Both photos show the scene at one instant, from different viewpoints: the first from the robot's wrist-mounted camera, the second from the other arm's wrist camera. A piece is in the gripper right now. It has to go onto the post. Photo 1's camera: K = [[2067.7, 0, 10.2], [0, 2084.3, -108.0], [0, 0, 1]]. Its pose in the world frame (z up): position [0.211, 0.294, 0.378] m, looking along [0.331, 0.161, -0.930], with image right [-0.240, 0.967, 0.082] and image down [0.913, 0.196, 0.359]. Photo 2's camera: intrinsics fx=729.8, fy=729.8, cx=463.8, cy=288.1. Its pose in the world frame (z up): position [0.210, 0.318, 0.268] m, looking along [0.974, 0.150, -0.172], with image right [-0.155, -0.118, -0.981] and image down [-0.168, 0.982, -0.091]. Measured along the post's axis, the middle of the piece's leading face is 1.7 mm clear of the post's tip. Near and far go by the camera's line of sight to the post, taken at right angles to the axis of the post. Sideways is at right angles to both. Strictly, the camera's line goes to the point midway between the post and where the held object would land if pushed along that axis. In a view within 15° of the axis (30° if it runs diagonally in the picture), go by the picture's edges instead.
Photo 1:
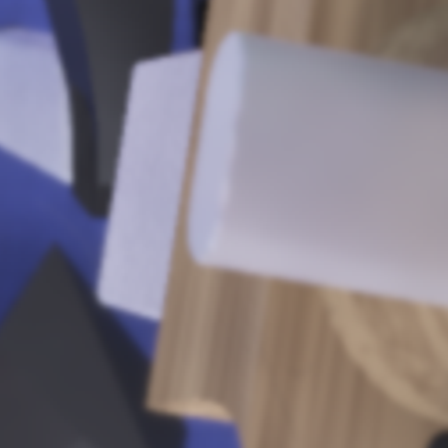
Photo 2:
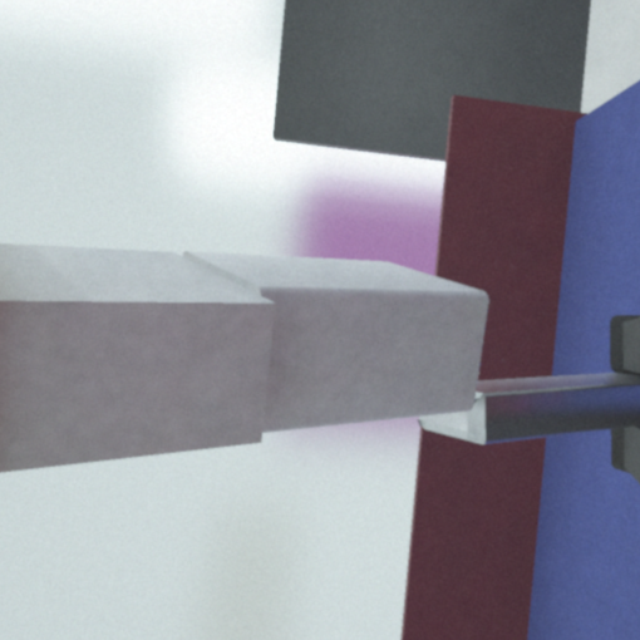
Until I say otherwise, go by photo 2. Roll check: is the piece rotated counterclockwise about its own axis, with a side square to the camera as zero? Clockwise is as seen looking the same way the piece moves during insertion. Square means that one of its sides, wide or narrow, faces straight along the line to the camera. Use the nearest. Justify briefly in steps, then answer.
Across its leading end, its midline runs from (419, 384) to (433, 275)
Square to the camera, that would run from (427, 386) to (425, 274)
So it's rolled about 14° clockwise
Answer: No
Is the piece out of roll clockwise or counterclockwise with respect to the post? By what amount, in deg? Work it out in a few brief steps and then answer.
Across its leading end, its midline runs from (419, 384) to (433, 275)
Matched to the post, that would run from (426, 386) to (426, 274)
So it's rolled about 13° clockwise
Answer: 13° clockwise
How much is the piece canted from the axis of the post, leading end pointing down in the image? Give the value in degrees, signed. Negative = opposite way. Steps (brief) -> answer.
Leading end at (426, 330)
20 mm back along its center line: (191, 334)
If it were straight, that would be at (183, 333)
The difference has a component of 2.5 px down in the image
At about 14.2 px/mm, that's 2.5 / 14.2 = 0.2 mm
Its rear end leans asin(0.2 / 20) = 1° that way, so its leading end points up in the image
Answer: -1
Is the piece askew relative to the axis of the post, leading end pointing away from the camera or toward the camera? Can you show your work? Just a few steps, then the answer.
Leading end at (426, 330)
20 mm back along its center line: (191, 334)
If it were straight, that would be at (183, 333)
The difference has a component of 6.5 px toward the camera
At about 3.29 px/mm, that's 6.5 / 3.29 = 2.0 mm
Its rear end leans asin(2.0 / 20) = 6° that way, so its leading end points away from the camera
Answer: Away
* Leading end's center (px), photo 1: (186, 192)
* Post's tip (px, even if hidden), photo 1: (284, 187)
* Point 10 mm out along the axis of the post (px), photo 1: (332, 204)
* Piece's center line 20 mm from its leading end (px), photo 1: (274, 197)
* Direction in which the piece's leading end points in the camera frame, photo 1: [-0.17, 0.13, 0.98]
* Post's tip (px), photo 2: (442, 413)
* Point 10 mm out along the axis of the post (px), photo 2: (334, 422)
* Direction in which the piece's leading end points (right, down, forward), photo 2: [0.78, 0.02, 0.62]
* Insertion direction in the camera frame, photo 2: [0.84, 0.02, 0.54]
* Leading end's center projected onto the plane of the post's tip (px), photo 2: (443, 330)
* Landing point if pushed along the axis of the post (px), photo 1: (179, 189)
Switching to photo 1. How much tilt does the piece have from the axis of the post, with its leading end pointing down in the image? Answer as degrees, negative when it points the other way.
5
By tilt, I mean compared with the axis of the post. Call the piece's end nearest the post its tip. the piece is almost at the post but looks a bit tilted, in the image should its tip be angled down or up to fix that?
its tip should be angled up.
